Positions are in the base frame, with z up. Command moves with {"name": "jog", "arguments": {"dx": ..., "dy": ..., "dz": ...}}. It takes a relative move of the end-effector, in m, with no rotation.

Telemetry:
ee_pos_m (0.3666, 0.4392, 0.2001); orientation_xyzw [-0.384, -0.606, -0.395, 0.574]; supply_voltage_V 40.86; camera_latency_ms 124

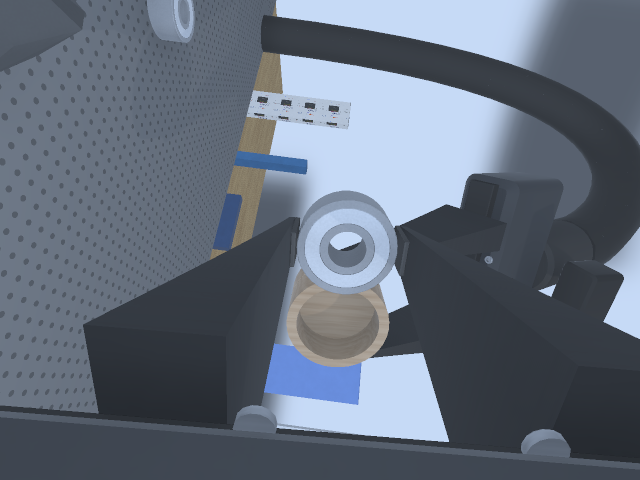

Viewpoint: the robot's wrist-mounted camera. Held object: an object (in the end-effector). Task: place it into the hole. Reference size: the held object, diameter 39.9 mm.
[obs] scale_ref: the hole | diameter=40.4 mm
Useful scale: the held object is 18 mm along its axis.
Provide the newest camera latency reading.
124 ms
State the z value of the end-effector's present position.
0.2001
